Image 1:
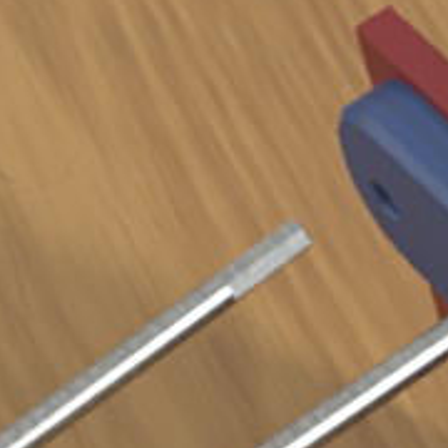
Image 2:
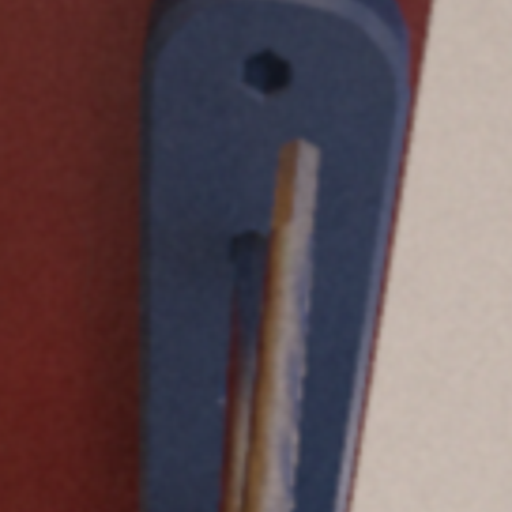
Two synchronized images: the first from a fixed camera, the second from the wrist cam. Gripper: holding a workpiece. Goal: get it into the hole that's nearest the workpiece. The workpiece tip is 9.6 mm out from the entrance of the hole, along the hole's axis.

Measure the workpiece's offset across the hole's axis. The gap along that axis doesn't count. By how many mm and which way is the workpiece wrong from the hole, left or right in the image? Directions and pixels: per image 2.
3.0 mm right
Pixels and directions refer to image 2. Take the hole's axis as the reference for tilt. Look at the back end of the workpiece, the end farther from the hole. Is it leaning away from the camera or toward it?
Away
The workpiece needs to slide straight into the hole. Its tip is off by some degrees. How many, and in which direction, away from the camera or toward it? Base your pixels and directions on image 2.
1.6 degrees, toward the camera.
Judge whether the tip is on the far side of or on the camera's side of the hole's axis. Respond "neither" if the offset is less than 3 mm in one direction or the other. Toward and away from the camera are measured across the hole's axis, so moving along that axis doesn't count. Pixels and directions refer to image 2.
neither
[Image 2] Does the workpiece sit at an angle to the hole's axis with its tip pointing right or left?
Right
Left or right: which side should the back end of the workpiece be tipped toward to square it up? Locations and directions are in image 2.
Right
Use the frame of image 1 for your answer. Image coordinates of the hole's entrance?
(384, 199)
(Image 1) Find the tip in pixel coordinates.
(302, 231)
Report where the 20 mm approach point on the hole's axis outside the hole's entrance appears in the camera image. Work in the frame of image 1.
(225, 304)
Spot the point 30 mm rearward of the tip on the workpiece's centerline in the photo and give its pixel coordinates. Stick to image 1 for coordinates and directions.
(63, 408)
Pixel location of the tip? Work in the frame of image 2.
(298, 155)
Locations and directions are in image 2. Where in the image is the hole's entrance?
(265, 75)
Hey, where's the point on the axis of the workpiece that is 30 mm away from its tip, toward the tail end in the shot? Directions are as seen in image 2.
(272, 434)
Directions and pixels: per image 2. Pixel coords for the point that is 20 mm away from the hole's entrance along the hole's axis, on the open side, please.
(258, 238)
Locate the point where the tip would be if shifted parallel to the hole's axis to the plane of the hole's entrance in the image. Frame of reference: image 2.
(301, 79)
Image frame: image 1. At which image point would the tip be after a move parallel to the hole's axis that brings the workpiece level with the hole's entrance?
(378, 181)
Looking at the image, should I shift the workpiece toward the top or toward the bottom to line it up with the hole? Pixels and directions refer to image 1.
Shift it toward the bottom of the image.
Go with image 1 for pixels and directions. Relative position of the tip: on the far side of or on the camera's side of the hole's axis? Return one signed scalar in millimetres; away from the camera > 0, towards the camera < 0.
-2.4
